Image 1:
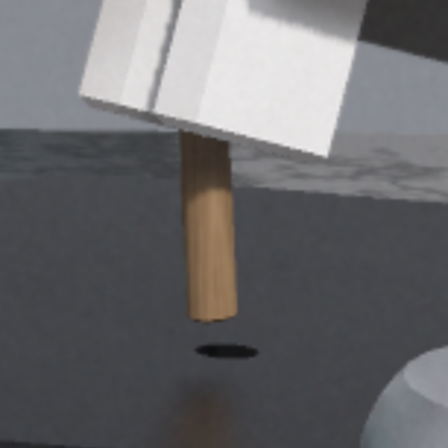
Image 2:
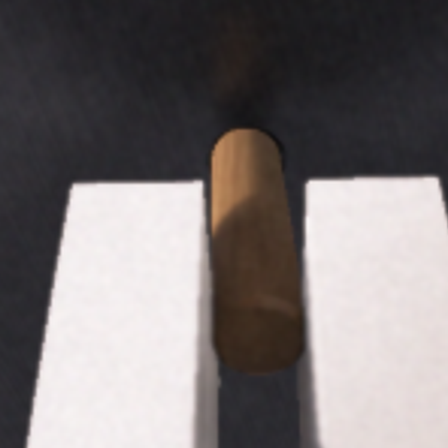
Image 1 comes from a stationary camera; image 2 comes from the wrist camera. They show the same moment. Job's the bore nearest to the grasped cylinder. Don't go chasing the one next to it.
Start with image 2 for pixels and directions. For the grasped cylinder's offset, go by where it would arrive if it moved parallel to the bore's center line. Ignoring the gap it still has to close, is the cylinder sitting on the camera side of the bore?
Yes
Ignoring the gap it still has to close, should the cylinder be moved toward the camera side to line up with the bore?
No
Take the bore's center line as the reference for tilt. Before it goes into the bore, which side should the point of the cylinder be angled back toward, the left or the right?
It should be angled back toward the right.
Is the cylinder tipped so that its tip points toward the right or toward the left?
Its tip points toward the left.
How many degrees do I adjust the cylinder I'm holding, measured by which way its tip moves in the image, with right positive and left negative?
2°
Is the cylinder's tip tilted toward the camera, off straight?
No.
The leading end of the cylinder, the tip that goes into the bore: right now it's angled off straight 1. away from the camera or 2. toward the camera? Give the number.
1
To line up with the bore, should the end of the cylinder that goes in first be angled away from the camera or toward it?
toward
